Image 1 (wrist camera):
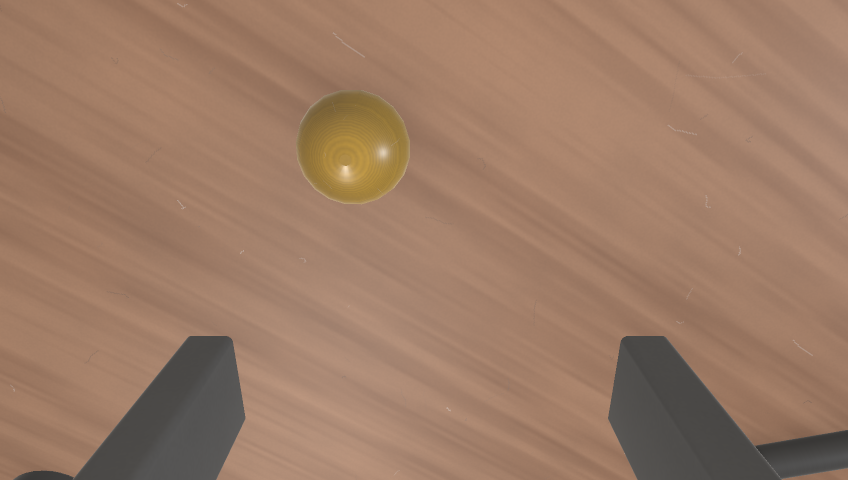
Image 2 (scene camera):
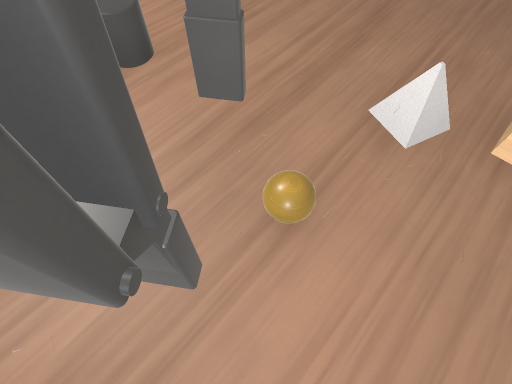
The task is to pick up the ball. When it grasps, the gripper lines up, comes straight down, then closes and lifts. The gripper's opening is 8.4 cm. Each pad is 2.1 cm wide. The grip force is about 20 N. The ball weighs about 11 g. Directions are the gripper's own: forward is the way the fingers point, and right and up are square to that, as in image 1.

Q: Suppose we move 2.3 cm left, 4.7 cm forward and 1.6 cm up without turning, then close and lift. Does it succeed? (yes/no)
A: no
